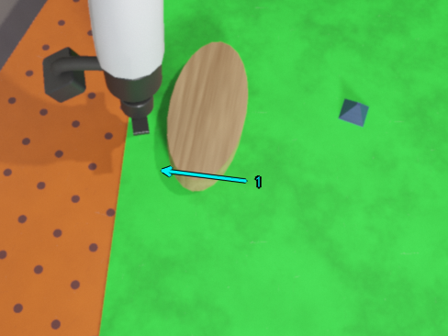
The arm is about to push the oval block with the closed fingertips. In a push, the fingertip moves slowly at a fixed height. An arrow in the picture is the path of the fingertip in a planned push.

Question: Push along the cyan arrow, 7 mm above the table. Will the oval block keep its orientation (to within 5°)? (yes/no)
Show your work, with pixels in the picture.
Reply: The push goes from (245, 180) to (162, 170).
In the picture, it goes mostly left.
The center of mass is at (207, 113).
The push's line passes below the center of mass.
Pushing left, below the center of mass, turns it clockwise.
Answer: no
